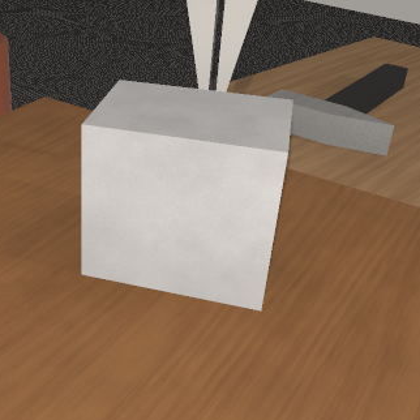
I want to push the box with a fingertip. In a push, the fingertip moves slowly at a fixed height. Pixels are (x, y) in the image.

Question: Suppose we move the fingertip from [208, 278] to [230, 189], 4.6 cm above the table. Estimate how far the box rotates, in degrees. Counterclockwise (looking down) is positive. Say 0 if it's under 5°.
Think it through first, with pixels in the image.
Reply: In the image, it goes mostly up.
The center of mass is at [185, 188]. Projected to the push's height, it's at [186, 180].
The push's line passes right of the center of mass.
Pushing up, right of the center of mass, turns it counterclockwise.
Answer: 19
